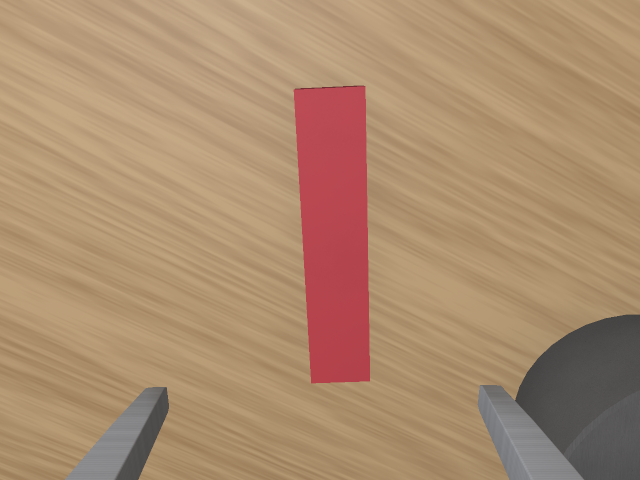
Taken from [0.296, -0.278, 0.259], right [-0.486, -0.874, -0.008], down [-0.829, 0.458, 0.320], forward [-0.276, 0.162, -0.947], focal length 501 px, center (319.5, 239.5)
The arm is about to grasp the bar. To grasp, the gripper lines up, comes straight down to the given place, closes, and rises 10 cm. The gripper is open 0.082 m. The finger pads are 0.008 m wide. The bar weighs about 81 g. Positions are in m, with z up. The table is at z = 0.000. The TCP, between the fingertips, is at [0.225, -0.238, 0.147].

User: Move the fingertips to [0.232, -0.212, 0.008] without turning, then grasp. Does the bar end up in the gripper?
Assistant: No
